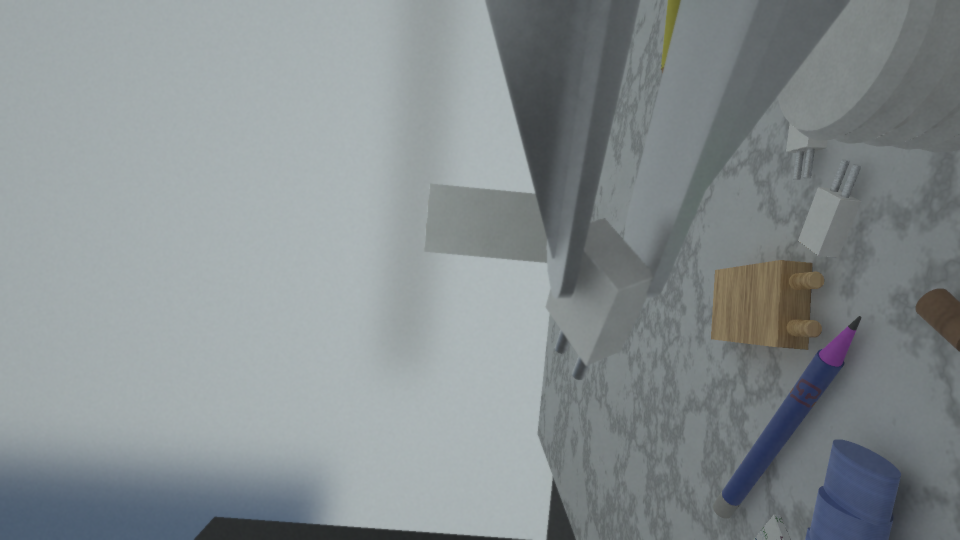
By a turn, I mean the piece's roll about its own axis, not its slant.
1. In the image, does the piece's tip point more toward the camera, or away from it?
away

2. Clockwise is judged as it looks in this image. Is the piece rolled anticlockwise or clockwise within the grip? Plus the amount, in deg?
25 degrees anticlockwise

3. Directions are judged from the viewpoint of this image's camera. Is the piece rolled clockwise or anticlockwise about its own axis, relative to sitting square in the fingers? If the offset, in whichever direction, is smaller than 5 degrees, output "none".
anticlockwise
